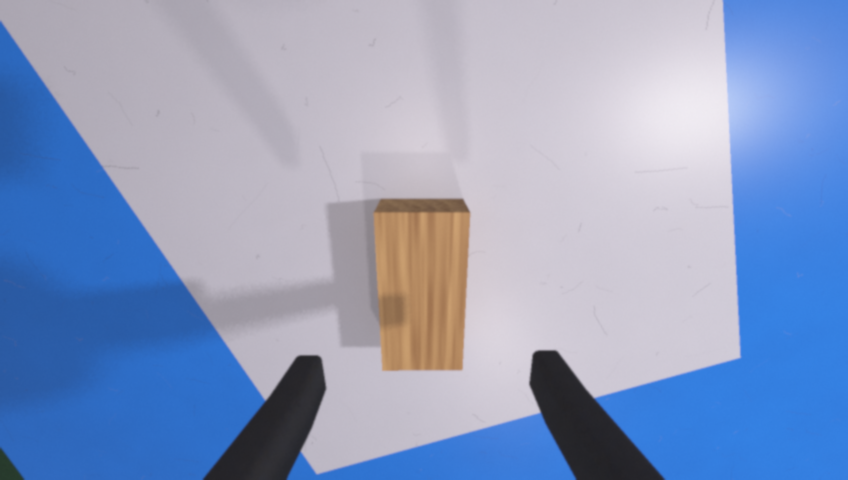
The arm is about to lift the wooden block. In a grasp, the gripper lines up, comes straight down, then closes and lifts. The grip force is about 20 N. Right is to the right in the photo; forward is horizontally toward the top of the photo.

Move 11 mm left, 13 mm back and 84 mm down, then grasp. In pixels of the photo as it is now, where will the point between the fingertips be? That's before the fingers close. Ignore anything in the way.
[407, 291]

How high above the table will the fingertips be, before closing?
3 mm

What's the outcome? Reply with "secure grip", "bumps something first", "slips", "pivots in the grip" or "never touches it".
secure grip

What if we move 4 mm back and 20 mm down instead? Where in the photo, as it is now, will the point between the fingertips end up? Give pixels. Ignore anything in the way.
[427, 345]

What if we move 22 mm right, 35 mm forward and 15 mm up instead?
[504, 310]

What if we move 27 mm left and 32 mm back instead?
[358, 436]

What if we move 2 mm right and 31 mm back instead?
[431, 434]

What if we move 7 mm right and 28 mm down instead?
[442, 326]

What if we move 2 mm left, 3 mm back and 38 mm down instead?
[421, 319]

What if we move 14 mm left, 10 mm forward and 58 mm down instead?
[399, 276]

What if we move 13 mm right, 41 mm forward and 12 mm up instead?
[472, 286]
